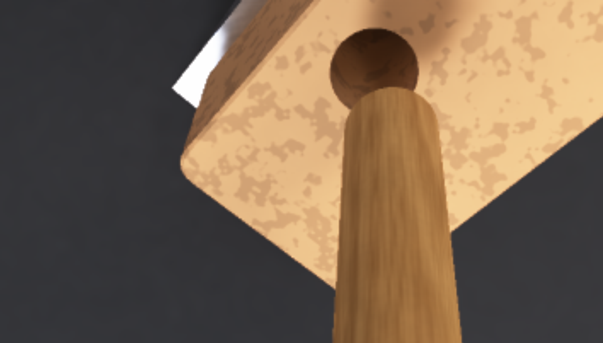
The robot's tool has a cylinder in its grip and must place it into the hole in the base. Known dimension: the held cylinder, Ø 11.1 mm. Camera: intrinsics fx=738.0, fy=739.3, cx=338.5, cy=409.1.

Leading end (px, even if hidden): (391, 129)
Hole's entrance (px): (374, 74)
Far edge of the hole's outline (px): (374, 116)
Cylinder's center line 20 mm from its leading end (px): (393, 231)
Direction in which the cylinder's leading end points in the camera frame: [0.03, -0.76, 0.65]
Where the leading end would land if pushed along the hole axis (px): (390, 82)
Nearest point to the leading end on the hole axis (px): (373, 120)
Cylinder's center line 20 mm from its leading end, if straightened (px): (392, 232)
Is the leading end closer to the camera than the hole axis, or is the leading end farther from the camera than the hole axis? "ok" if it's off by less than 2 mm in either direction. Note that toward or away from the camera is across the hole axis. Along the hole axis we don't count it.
ok
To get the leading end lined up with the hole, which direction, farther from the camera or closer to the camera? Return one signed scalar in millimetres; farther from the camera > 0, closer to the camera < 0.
-1.1
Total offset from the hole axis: 2.4 mm
